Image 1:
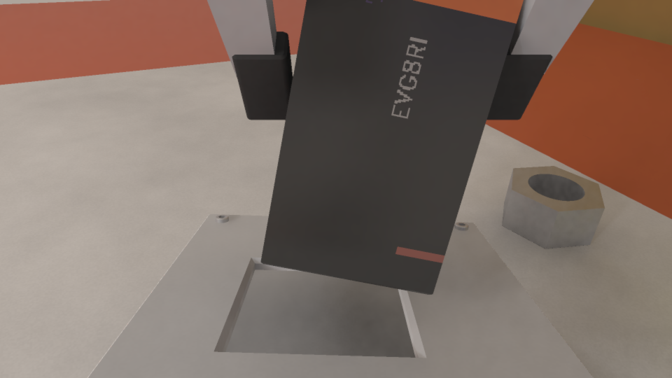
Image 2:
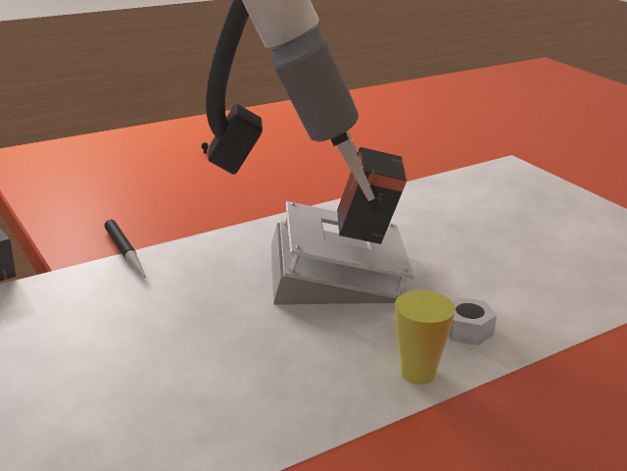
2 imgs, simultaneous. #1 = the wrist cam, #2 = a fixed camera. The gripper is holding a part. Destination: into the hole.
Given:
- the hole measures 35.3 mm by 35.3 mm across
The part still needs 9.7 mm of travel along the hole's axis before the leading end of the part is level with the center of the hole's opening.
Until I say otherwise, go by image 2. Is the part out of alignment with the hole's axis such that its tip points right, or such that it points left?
left

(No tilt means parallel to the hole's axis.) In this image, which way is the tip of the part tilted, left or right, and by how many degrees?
Left, 2 degrees

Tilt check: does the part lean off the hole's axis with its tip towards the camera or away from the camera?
away

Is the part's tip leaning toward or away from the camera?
It's leaning away from the camera.

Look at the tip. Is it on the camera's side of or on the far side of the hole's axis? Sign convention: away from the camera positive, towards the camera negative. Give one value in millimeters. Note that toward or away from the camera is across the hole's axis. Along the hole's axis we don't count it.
-2.6

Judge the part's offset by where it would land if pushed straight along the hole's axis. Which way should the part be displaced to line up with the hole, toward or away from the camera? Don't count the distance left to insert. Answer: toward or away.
away

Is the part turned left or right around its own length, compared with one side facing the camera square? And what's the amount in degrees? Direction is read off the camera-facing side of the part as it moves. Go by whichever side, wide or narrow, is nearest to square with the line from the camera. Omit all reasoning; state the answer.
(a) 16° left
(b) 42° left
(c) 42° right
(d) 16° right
d

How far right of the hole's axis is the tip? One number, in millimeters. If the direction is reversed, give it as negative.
7.9

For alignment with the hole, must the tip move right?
no
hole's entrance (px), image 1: [323, 298]
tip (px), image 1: [345, 244]
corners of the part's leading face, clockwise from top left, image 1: [282, 206], [404, 229], [428, 294], [263, 264]
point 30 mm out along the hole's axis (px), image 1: [327, 163]
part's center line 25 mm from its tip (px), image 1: [370, 136]
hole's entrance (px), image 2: [345, 233]
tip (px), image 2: [358, 227]
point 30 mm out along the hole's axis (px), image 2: [356, 199]
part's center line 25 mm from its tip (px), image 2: [368, 201]
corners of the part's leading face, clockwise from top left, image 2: [337, 210], [376, 219], [380, 244], [339, 235]
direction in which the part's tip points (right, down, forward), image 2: [-0.27, 0.77, 0.58]
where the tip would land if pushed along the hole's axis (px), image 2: [354, 238]
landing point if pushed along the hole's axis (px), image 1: [343, 283]
